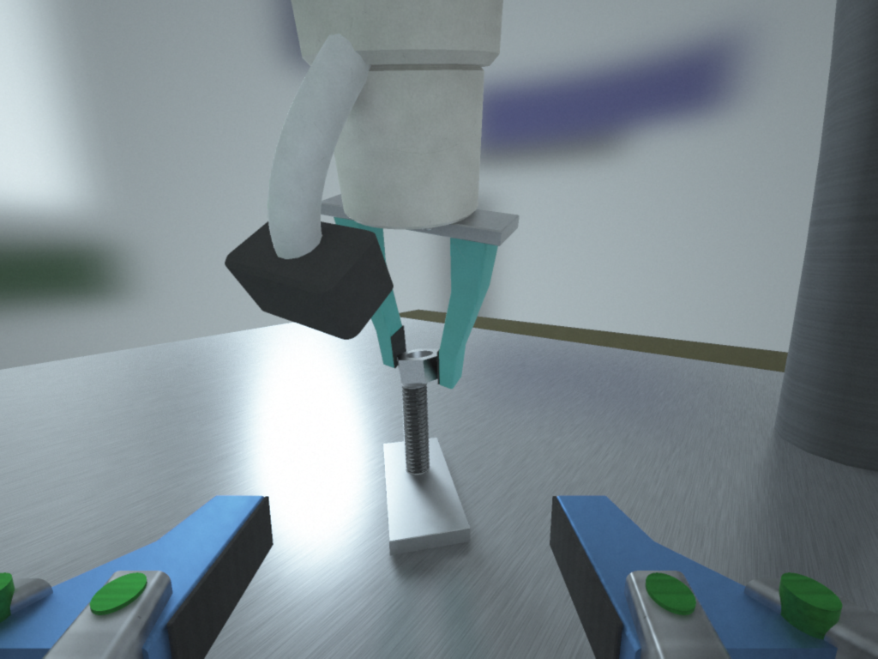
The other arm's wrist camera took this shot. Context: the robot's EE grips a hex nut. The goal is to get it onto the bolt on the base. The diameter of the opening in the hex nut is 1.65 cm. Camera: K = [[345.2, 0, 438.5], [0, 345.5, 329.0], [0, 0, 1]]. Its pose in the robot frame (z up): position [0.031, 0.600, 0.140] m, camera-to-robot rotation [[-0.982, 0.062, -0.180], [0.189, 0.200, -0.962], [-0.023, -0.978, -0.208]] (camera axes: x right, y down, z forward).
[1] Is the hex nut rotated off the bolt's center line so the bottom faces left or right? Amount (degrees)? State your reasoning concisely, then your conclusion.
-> Bottom at (421, 376)
10 mm back along its center line: (420, 360)
If it were straight, that would be at (421, 360)
The difference has a component of 1.2 px left
At about 1.7 px/mm, that's 1.2 / 1.7 = 0.7 mm
Its upper end leans asin(0.7 / 10) = 4° that way, so its bottom points right
So: right, 4°
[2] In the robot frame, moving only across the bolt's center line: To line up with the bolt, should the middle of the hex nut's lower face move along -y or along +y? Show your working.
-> Move right ≈ -4.8 mm, along [-0.99, 0.12, 0.00]
Move farther from the camera ≈ 2.5 mm, along [-0.12, -0.99, 0.00]
y: -4.8 × 0.12 + 2.5 × -0.99 = -3.1 mm
So: -y
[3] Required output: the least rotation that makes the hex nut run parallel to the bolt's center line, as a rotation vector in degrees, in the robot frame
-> [-3, -4, 0]
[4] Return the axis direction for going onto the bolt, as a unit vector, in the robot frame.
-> [0.00, 0.00, -1.00]
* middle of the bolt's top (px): (414, 382)
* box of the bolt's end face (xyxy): [402, 378, 426, 387]
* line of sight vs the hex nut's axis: 73°
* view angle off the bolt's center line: 69°
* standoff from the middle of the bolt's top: 4.6 mm
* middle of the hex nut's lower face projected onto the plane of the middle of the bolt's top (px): (422, 383)
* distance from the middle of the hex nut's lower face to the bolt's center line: 5.4 mm
